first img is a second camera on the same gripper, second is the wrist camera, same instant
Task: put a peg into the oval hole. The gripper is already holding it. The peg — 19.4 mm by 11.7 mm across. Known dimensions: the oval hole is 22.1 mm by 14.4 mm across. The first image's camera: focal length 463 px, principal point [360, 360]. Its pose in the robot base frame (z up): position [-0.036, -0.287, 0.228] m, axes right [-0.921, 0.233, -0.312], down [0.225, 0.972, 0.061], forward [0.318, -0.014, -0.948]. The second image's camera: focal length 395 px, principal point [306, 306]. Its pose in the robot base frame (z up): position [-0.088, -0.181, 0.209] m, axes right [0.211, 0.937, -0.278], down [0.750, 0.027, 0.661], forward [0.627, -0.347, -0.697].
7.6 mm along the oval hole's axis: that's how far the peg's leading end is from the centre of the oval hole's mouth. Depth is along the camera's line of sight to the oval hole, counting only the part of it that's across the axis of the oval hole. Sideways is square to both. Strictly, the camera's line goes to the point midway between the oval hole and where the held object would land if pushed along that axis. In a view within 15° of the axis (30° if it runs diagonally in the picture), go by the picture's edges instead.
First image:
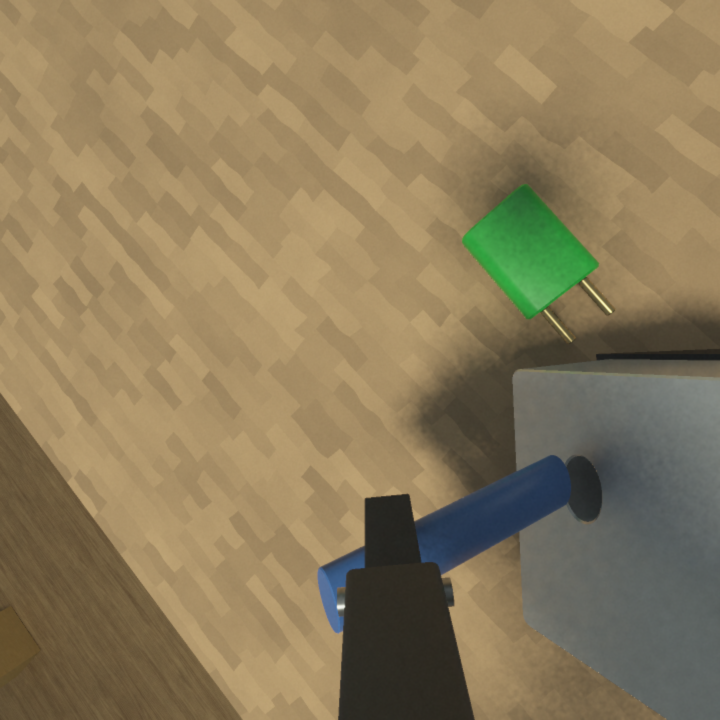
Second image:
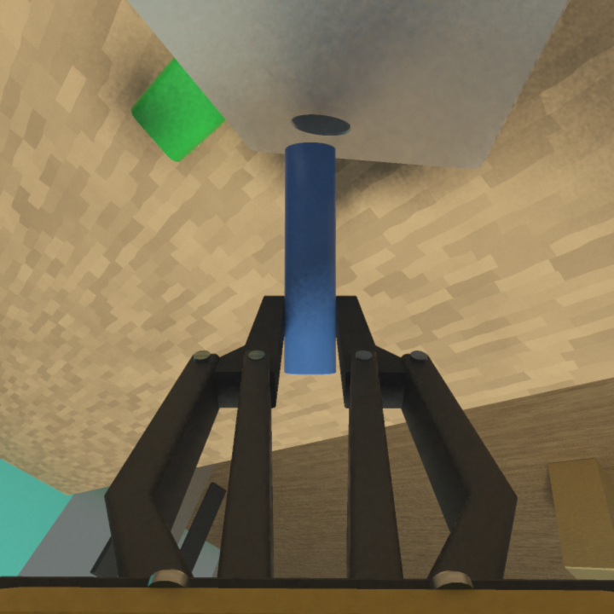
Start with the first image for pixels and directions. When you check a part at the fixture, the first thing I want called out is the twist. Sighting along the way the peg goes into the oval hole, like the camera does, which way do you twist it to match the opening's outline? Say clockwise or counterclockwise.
counterclockwise
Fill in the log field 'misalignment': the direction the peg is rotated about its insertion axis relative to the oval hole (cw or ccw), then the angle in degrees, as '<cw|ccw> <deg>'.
cw 12
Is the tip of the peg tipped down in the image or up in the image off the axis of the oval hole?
up
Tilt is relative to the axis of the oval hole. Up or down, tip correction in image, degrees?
Down 9°
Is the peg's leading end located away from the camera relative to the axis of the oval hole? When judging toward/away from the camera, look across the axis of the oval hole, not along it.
yes
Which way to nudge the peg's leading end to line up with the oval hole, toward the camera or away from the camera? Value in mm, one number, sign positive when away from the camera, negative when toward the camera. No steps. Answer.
-1.5
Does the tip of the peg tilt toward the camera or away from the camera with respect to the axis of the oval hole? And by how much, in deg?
toward, 5 degrees
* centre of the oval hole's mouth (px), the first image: [581, 489]
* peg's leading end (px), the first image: [556, 480]
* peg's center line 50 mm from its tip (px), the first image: [437, 543]
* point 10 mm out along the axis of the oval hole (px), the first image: [560, 495]
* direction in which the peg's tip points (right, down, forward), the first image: [0.87, -0.25, 0.43]
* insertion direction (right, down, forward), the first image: [0.89, -0.07, 0.45]
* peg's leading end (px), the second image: [310, 148]
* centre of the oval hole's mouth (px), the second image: [320, 125]
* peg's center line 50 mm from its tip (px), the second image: [310, 279]
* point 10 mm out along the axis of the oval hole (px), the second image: [316, 151]
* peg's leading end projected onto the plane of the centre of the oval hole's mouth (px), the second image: [313, 129]
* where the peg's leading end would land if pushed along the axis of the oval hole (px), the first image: [572, 476]
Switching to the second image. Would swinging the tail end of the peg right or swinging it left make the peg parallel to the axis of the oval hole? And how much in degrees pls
left, 10 degrees
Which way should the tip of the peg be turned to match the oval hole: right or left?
Right
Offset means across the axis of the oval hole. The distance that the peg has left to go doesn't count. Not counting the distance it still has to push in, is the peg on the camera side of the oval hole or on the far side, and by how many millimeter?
On the far side, 4.2 mm.
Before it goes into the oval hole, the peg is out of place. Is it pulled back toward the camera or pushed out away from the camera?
Pushed out
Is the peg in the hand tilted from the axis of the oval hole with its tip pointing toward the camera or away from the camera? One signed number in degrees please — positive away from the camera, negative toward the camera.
3
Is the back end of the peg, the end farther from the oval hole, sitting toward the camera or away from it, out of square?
Toward the camera
